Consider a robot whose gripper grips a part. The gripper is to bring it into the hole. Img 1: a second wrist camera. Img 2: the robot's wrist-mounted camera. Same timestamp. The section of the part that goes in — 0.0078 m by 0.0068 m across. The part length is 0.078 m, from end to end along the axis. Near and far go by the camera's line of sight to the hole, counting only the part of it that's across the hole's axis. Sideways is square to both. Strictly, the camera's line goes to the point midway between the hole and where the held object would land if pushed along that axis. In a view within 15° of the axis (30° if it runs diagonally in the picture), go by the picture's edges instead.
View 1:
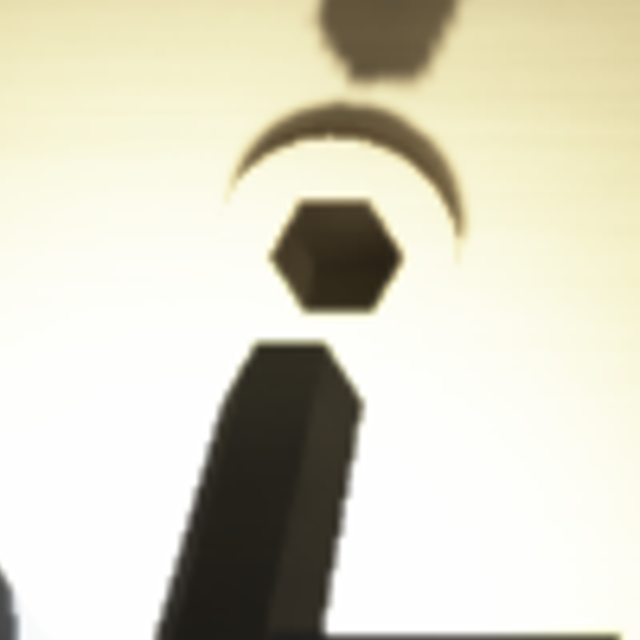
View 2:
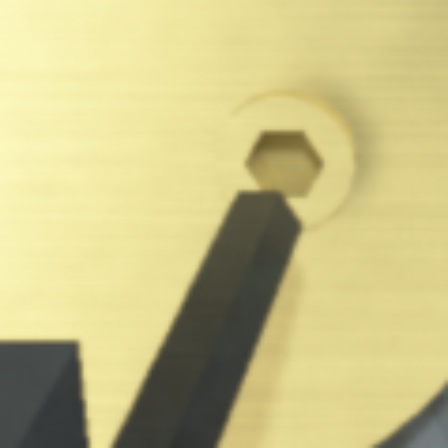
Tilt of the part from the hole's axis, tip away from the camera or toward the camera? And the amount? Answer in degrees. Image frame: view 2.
Toward, 0.7°
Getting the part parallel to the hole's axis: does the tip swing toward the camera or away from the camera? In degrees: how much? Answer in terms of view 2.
Away, 0.7°
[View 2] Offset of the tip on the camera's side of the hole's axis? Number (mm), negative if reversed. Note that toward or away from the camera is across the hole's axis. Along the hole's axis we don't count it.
1
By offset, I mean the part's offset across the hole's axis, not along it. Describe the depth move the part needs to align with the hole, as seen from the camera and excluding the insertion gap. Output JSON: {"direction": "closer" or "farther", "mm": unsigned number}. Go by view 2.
{"direction": "farther", "mm": 1}
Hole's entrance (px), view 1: (336, 257)
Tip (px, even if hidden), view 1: (293, 398)
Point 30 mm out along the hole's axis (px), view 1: (296, 448)
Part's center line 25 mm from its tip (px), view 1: (250, 584)
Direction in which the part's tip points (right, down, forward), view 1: [0.00, -0.45, 0.89]
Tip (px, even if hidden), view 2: (262, 223)
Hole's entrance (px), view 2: (284, 164)
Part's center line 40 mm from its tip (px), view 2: (187, 395)
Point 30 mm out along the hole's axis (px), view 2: (239, 261)
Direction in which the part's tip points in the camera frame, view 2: [0.03, -0.40, 0.91]
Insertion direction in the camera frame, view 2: [0.03, -0.39, 0.92]
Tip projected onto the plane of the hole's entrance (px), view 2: (292, 158)
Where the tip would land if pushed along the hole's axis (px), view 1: (322, 268)
